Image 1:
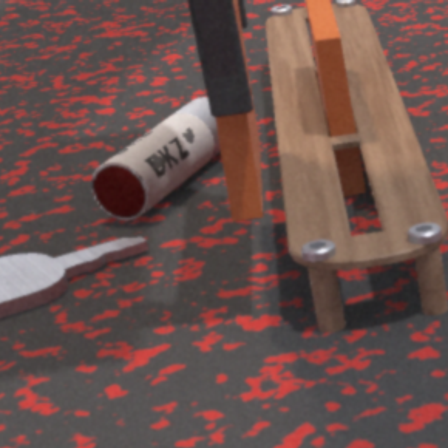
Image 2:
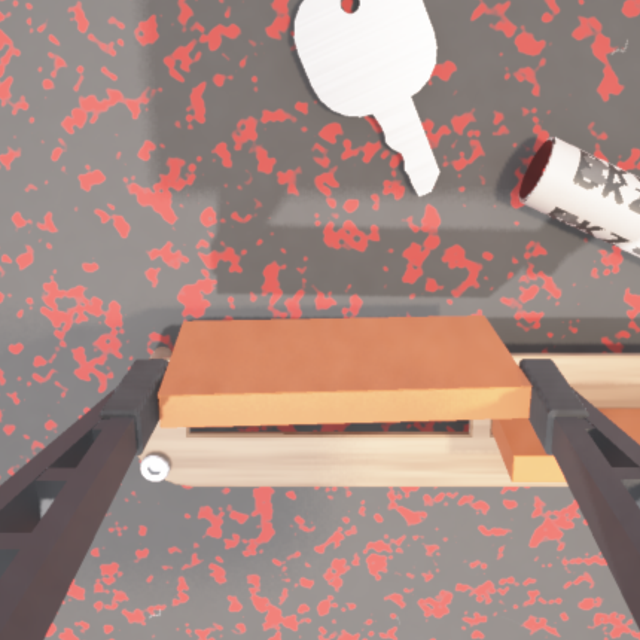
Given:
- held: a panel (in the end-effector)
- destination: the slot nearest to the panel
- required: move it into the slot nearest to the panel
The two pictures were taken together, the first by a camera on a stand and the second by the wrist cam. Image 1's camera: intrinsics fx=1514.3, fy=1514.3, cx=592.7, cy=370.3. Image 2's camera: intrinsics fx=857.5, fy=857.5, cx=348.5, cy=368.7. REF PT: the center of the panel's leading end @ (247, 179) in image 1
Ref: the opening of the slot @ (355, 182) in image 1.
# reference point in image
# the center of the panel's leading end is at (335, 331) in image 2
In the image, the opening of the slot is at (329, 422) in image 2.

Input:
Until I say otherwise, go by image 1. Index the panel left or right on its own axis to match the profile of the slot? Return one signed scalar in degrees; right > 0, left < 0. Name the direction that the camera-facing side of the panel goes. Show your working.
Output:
Across its leading end, its midline runs from (233, 181) to (261, 177)
Matched to the slot, that would run from (233, 181) to (261, 177)
So it's rolled about 0°
Answer: 0

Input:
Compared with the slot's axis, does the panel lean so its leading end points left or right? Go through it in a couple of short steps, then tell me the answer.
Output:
Leading end at (247, 179)
10 mm back along its center line: (239, 132)
If it were straight, that would be at (238, 132)
The difference has a component of 1.6 px right
At about 5.0 px/mm, that's 1.6 / 5.0 = 0.3 mm
Its tail end leans asin(0.3 / 10) = 2° that way, so its leading end points left
Answer: left

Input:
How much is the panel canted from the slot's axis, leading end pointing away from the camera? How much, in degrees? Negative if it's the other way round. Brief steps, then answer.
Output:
If it were straight, the panel would be seen about 72° from end-on
It's seen about 76° from end-on
Its tail end leans 76 - 72 = 4° away from the camera, so its leading end points towards the camera
Answer: -4

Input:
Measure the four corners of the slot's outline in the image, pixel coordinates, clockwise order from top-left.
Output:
(331, 142), (358, 138), (383, 230), (351, 235)

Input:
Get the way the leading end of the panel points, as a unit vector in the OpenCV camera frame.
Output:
[0.07, 0.92, 0.39]

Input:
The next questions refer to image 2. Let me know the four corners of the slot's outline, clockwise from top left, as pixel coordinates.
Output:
(186, 408), (471, 409), (470, 435), (188, 435)

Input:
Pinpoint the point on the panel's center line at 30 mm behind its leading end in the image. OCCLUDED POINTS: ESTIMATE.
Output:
(344, 390)

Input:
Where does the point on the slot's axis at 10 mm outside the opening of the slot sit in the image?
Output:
(328, 441)

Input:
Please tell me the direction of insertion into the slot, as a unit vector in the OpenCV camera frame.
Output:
[-0.01, -0.34, 0.94]

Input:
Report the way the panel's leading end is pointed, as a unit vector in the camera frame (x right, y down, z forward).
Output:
[-0.07, -0.37, 0.93]

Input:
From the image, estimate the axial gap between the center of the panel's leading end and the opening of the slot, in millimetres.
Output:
3.8 mm

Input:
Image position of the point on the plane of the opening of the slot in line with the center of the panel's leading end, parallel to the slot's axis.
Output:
(335, 326)

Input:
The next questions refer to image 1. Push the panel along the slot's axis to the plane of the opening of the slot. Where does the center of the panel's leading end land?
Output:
(250, 196)
